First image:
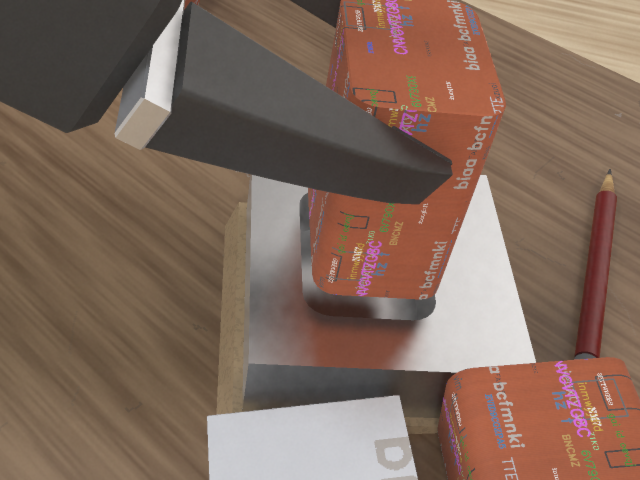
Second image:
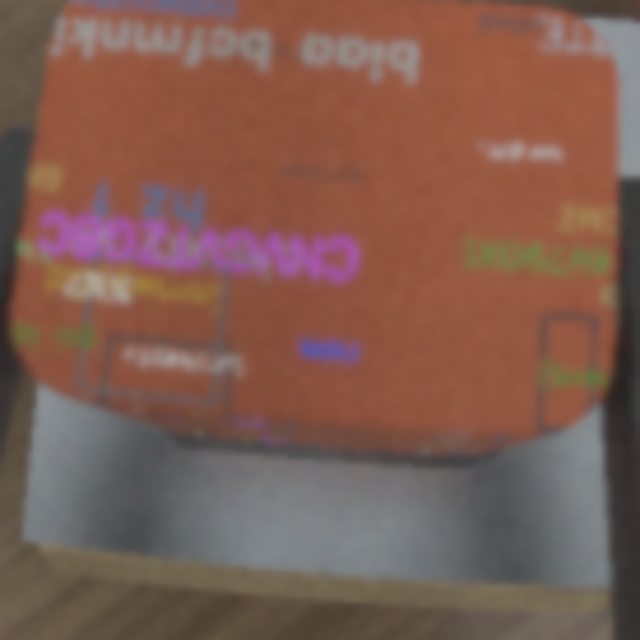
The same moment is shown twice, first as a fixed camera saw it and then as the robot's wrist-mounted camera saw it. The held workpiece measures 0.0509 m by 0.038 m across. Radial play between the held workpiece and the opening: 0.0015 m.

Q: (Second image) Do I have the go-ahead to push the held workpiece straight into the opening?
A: Yes. It's lined up and straight, so slide it straight in.
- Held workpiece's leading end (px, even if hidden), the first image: [370, 234]
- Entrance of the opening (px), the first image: [364, 250]
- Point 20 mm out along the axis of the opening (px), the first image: [376, 206]
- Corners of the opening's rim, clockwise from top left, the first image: [298, 187], [417, 196], [439, 321], [303, 314]
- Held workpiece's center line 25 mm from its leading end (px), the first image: [385, 175]
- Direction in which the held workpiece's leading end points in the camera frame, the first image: [-0.14, 0.69, 0.71]
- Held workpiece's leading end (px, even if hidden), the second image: [330, 306]
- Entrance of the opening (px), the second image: [331, 316]
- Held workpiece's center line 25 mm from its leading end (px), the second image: [328, 278]
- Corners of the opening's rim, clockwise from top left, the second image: [157, 160], [528, 189], [514, 472], [127, 442]
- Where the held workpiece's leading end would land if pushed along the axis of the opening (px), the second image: [331, 313]
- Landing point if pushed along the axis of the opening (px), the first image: [366, 250]
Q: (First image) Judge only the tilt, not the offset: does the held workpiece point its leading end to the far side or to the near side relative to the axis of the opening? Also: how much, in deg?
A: 0°
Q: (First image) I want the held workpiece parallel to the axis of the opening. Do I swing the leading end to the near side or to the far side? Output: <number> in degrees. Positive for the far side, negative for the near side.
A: 0
